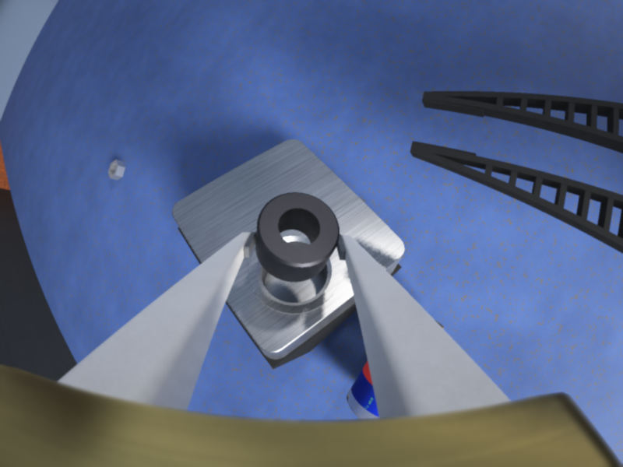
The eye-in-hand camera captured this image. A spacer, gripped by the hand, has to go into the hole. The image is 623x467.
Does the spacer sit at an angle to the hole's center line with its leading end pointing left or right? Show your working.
Leading end at (292, 246)
10 mm back along its center line: (296, 236)
If it were straight, that would be at (292, 235)
The difference has a component of 3.7 px right
At about 2.47 px/mm, that's 3.7 / 2.47 = 1.5 mm
Its tail end leans asin(1.5 / 10) = 9° that way, so its leading end points left
Final answer: left

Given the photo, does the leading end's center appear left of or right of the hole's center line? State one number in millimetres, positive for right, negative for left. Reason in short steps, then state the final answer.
Leading end at (292, 246), hole at (294, 269)
Gap along the axis ≈ 26.1 mm
Pushed straight in, it lands at (293, 270)
Its miss has a component of 0.4 px left
Scale that way ≈ 2.0 px/mm
Offset = 0.4 / 2.0 = 0.2 mm
Final answer: -0.2

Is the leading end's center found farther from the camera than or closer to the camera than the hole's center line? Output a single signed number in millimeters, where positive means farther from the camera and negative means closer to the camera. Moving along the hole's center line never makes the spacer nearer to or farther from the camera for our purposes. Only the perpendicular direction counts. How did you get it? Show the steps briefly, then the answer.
Leading end at (292, 246), hole at (294, 269)
Gap along the axis ≈ 26.1 mm
Pushed straight in, it lands at (293, 270)
Its miss has a component of 0.6 px closer to the camera
Scale that way ≈ 1.84 px/mm
Offset = 0.6 / 1.84 = 0.3 mm
Final answer: -0.3

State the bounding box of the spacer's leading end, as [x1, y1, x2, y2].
[255, 214, 329, 281]

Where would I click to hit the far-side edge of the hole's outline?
(292, 239)

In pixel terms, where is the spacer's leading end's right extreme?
(329, 247)
